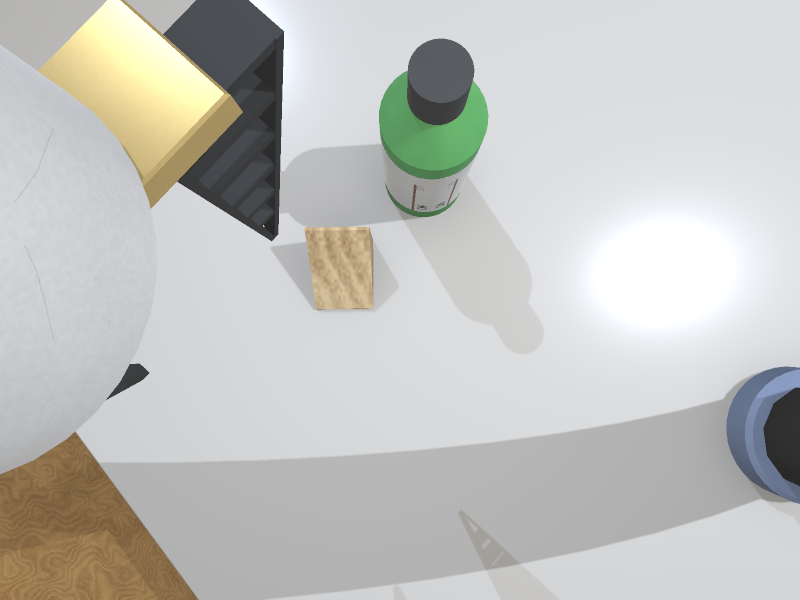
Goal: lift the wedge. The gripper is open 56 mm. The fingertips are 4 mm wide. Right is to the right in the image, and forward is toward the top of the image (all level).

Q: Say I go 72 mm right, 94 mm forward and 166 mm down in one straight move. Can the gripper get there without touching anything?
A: No
